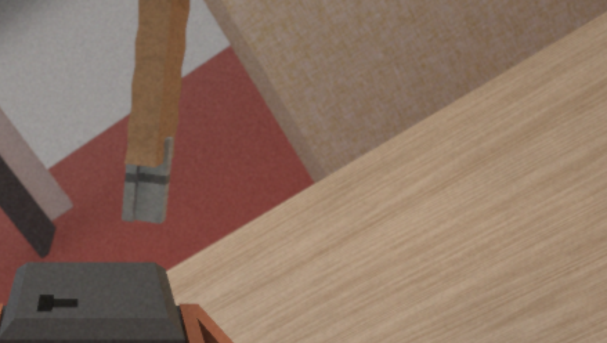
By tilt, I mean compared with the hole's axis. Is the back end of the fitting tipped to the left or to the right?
right

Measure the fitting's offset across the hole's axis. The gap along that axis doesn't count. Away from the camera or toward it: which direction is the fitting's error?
Toward the camera.

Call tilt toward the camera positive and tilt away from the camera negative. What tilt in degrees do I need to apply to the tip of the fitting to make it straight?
-4°

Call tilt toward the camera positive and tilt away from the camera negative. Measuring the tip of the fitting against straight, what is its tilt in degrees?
+4°

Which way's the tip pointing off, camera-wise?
Toward the camera.

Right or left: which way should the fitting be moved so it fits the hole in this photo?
left

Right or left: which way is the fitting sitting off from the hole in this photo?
right

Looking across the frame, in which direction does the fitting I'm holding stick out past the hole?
To the right.
